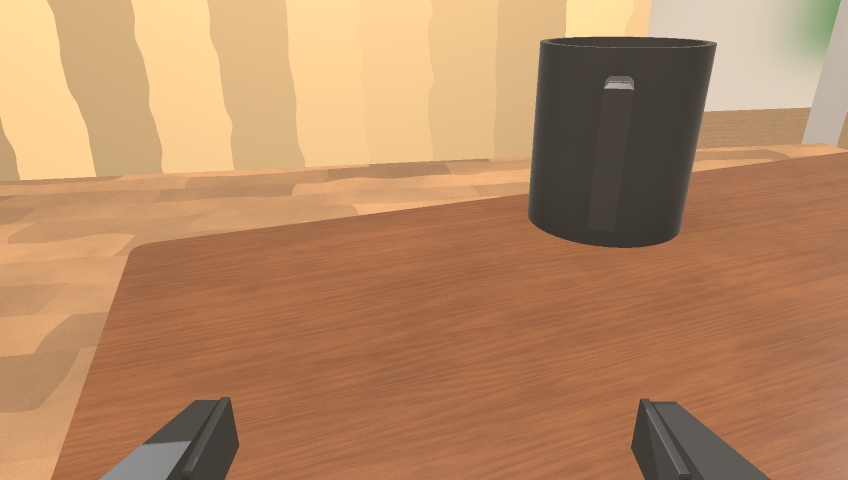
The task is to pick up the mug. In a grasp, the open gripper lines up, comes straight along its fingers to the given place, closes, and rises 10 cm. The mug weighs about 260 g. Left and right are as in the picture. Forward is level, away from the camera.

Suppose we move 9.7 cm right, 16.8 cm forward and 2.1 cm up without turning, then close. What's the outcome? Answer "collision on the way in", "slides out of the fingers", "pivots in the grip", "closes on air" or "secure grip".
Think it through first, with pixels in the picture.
Open fingertips: (541, 136) and (718, 135)
Their height above the table: 5.8 cm
Way in: clear.
The fingers overlap it by 2.8 cm from their tips.
Width at the pads: 2.8 cm
Once gripped, the pads press on it head-on.
Weight: about 260 g
Center of mass: (610, 151)
The pads can hold that.
Answer: secure grip

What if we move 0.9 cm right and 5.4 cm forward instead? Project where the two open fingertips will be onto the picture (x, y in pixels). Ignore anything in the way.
(323, 295) and (602, 295)

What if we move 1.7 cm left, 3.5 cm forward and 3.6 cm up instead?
(190, 205) and (536, 204)

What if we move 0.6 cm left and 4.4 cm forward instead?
(263, 312) and (558, 312)

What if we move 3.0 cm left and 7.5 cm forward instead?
(217, 264) and (465, 263)

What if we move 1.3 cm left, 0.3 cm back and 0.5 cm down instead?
(174, 450) and (574, 452)
